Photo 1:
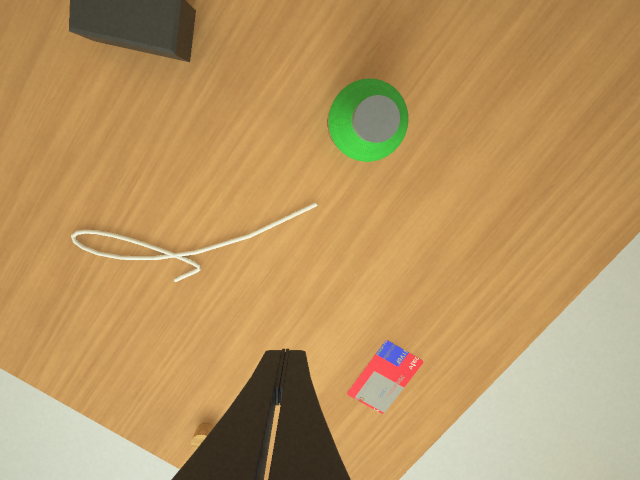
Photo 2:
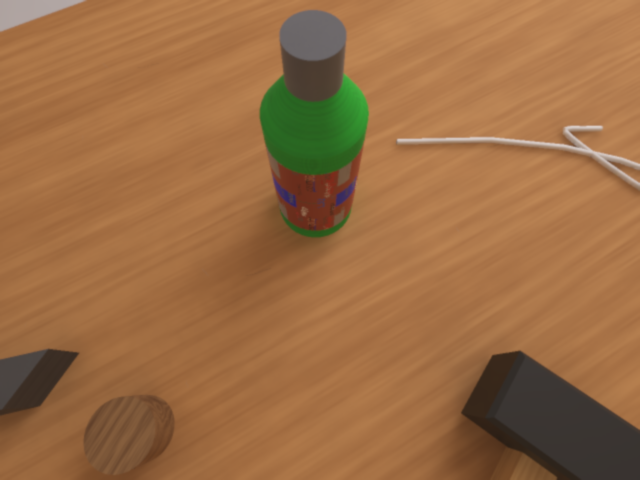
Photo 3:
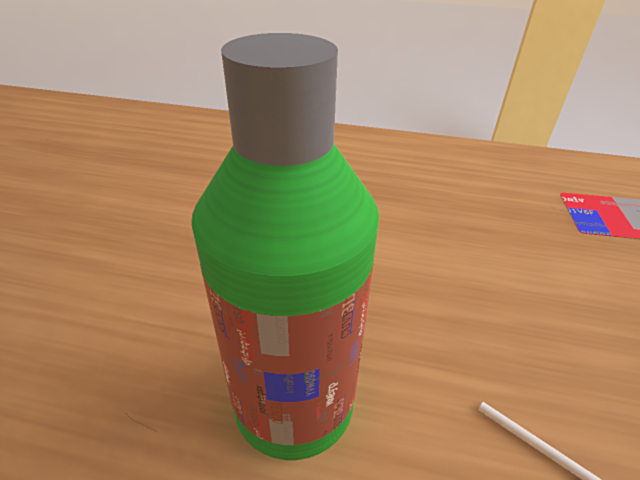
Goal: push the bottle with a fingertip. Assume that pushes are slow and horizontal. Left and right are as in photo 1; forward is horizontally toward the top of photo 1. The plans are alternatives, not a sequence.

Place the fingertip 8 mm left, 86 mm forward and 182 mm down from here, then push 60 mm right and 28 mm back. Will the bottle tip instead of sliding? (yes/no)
yes

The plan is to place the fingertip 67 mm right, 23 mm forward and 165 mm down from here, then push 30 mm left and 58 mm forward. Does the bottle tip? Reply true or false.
true
